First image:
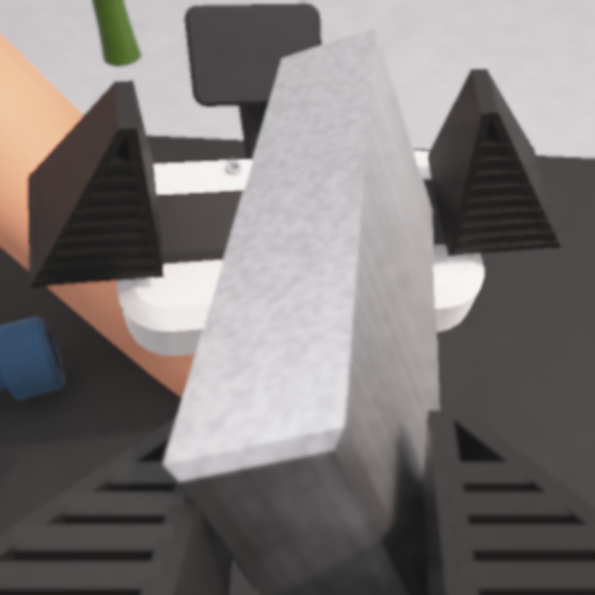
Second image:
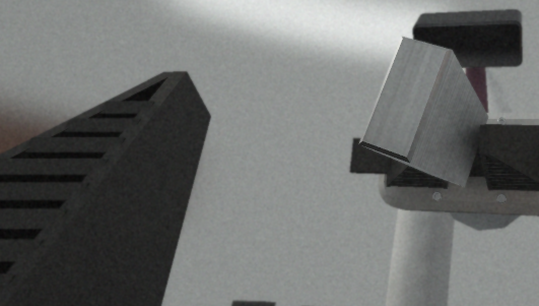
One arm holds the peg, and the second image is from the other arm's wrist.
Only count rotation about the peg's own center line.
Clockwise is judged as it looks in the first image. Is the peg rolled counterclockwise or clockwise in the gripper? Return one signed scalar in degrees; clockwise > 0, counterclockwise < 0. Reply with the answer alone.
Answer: -18.0

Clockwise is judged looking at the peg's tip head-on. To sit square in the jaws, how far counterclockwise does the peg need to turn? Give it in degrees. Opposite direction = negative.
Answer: 18.0
